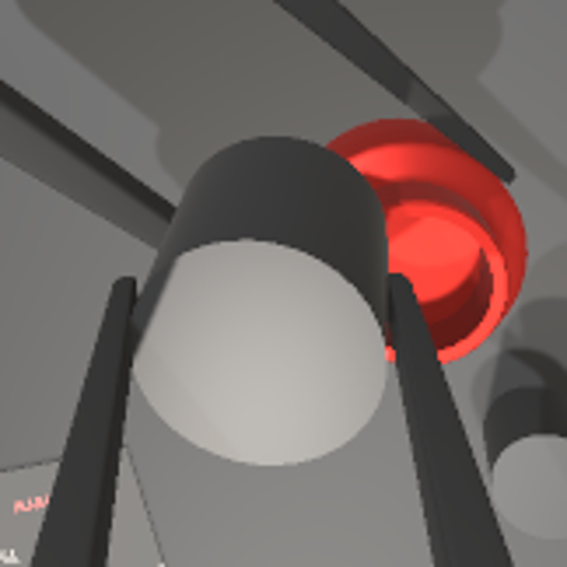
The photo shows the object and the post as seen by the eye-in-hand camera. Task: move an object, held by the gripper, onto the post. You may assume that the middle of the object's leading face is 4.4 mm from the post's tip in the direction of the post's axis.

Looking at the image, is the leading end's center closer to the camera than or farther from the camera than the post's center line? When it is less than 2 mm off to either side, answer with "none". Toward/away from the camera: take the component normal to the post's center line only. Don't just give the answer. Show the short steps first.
Leading end at (280, 232), post at (419, 285)
Gap along the axis ≈ 4.4 mm
Pushed straight on, it lands at (280, 222)
Its miss has a component of 83.9 px closer to the camera
Scale that way ≈ 6.46 px/mm
Offset = 83.9 / 6.46 = 13.0 mm
Answer: closer

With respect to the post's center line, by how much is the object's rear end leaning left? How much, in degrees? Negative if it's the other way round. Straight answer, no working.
7

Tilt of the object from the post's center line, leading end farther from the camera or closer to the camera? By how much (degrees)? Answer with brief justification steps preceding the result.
Leading end at (280, 232)
30 mm back along its center line: (255, 354)
If it were straight, that would be at (280, 319)
The difference has a component of 33.0 px farther from the camera
At about 8.18 px/mm, that's 33.0 / 8.18 = 4.0 mm
Its rear end leans asin(4.0 / 30) = 8° that way, so its leading end points closer to the camera
Answer: closer, 8 degrees
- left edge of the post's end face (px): (335, 298)
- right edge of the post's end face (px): (505, 272)
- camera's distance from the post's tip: 15.9 cm
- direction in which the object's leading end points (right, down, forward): [0.19, -0.30, 0.94]
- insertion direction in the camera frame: [0.10, -0.15, 0.98]
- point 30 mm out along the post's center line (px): (453, 383)
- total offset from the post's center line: 22.6 mm
